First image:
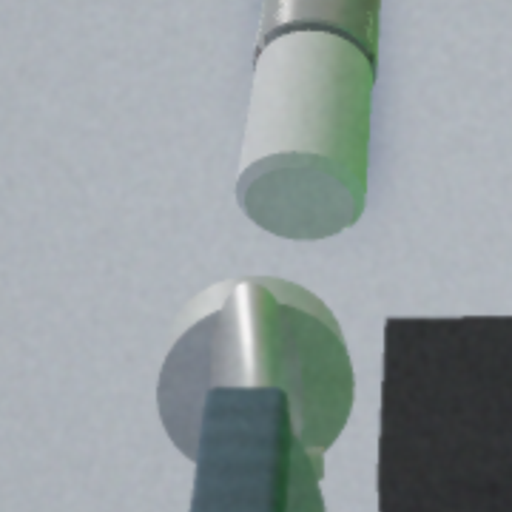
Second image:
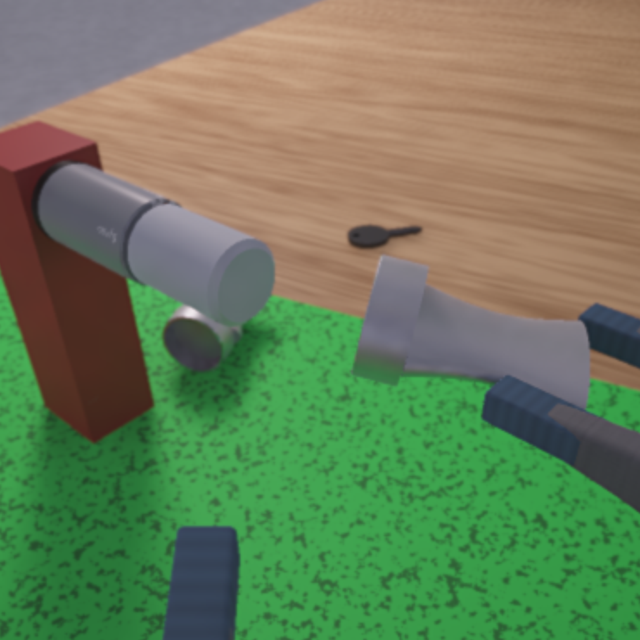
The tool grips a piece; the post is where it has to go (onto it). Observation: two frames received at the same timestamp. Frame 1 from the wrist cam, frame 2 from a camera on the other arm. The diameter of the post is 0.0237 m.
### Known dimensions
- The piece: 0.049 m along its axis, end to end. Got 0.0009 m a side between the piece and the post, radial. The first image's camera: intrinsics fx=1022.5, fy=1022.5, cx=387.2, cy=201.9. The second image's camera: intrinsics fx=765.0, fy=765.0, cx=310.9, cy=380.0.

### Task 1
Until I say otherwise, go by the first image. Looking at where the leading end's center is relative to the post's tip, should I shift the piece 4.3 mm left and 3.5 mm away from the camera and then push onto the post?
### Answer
Not yet. That move goes the wrong way. Tilt the piece's tail end 5.7° left and 32.6° away from the camera, pivoting on its leading end. Shift the piece 4.3 mm right and 3.5 mm away from the camera. Then slide it straight on.

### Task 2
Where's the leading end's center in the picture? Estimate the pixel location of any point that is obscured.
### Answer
x=254, y=360

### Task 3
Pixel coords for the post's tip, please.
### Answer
x=299, y=205

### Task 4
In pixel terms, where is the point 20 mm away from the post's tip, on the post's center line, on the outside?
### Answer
x=289, y=294

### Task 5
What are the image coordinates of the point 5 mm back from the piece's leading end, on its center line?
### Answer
x=255, y=375

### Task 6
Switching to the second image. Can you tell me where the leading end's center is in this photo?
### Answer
x=366, y=315

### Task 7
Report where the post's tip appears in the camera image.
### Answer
x=247, y=285

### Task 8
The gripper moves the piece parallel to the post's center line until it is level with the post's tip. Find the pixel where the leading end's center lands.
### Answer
x=258, y=267

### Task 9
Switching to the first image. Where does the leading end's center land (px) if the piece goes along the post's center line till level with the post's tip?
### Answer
x=277, y=189

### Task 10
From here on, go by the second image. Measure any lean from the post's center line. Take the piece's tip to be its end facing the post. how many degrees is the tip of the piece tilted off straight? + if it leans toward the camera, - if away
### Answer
+31.5°

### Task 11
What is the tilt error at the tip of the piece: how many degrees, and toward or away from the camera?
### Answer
31.5° toward the camera
